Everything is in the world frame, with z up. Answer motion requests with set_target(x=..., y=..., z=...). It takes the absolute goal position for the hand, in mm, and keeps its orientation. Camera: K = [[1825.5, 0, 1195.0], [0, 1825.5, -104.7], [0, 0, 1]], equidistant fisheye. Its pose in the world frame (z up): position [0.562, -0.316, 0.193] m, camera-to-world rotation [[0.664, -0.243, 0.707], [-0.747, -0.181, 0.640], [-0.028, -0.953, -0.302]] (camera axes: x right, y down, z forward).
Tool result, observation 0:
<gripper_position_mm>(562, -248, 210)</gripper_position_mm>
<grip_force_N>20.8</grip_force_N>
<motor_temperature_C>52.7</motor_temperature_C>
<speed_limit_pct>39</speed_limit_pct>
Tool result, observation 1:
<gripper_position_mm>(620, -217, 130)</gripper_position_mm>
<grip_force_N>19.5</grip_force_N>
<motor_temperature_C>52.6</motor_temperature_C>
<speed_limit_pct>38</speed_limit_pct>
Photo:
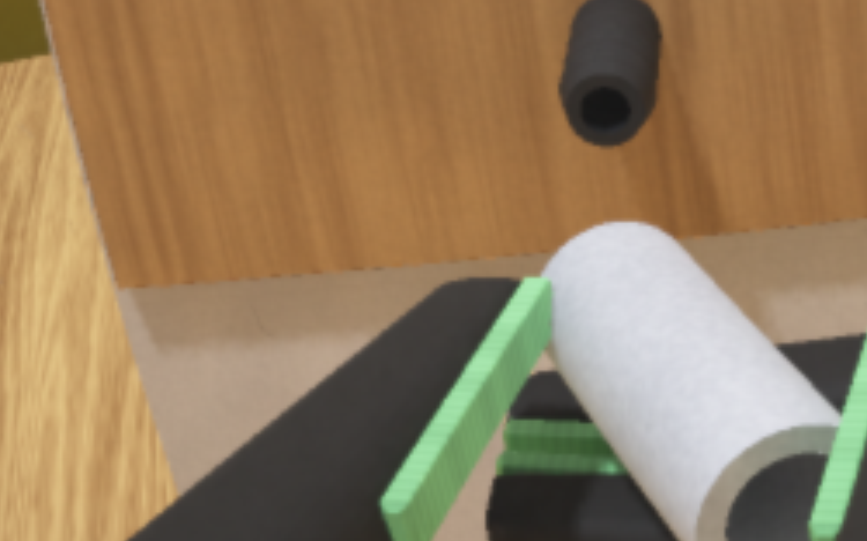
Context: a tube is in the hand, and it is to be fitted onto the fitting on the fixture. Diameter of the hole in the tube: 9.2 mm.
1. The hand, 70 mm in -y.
set_target(x=620, y=-287, z=130)
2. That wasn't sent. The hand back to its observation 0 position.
set_target(x=562, y=-248, z=210)
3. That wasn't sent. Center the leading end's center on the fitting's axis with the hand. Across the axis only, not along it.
set_target(x=619, y=-216, z=135)
